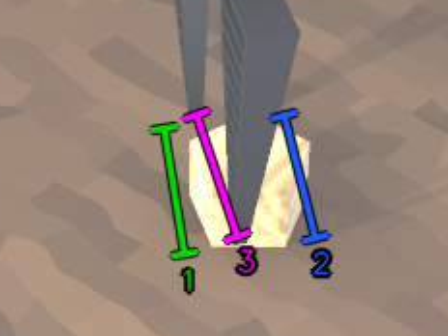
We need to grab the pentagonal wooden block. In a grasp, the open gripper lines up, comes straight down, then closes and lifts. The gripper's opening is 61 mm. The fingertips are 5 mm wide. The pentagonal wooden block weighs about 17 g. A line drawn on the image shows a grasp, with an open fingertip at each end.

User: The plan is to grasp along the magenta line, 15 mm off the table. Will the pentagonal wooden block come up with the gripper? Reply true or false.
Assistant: true
